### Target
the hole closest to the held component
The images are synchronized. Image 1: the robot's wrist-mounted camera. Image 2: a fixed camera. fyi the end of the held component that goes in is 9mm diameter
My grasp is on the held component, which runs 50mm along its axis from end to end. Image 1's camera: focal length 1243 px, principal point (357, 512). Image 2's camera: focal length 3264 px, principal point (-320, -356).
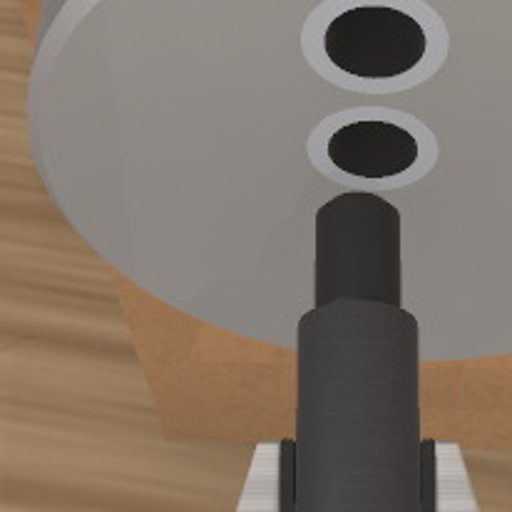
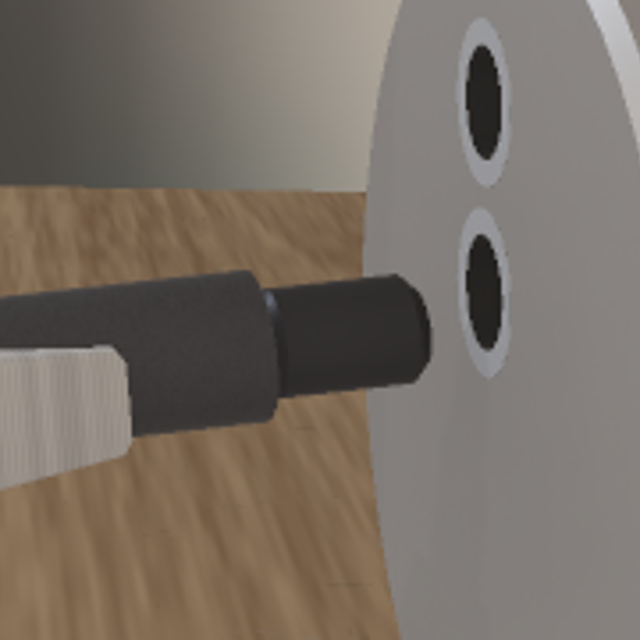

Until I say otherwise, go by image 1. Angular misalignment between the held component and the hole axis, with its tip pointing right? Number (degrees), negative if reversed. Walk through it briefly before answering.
Tip at (357, 207)
30 mm back along its center line: (357, 473)
If it were straight, that would be at (347, 463)
The difference has a component of 10.6 px right
At about 10.14 px/mm, that's 10.6 / 10.14 = 1.0 mm
Its rear end leans asin(1.0 / 30) = 2° that way, so its tip points left
Answer: -2

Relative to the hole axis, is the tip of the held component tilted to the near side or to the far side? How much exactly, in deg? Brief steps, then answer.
If it were straight, the held component would be seen about 55° from end-on
It's seen about 60° from end-on
Its rear end leans 60 - 55 = 5° to the far side, so its tip points to the near side
Answer: Near side, 5°

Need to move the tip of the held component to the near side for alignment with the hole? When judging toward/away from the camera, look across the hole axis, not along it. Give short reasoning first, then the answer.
Image 1: tip at (357, 207), hole at (372, 150)
Image 2: tip at (419, 327), hole at (484, 292)
Let g be the gap along the axis, d the offset away from image 1's camera, and s the offset to the right in image 1
s ≈ -1.3 mm
In image 1 it looks 5.9 mm out along the axis: 0.79 g + 0.61 d = 5.9
In image 2 it looks 2.8 mm across the axis (down is positive): 0.98 d + 0.2 s = 2.8
Solving: g = 5.1 mm, d = 3.1 mm
Answer: Yes

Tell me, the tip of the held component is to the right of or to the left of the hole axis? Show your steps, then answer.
Tip at (357, 207), hole at (372, 150)
Gap along the axis ≈ 5.1 mm
Pushed straight in, it lands at (359, 167)
Its miss has a component of 12.6 px left
Scale that way ≈ 9.36 px/mm
Offset = 12.6 / 9.36 = 1.3 mm
Answer: Left
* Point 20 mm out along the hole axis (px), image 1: (366, 313)
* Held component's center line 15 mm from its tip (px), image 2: (244, 346)
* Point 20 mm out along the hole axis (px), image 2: (246, 294)
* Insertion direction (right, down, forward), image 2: [1.00, 0.00, 0.07]
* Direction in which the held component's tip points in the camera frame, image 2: [0.99, -0.09, 0.11]
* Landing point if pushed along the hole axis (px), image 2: (479, 326)

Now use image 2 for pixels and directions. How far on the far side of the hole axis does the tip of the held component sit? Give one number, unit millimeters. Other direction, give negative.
1.9

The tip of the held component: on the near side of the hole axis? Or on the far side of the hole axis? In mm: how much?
Far side, 1.9 mm
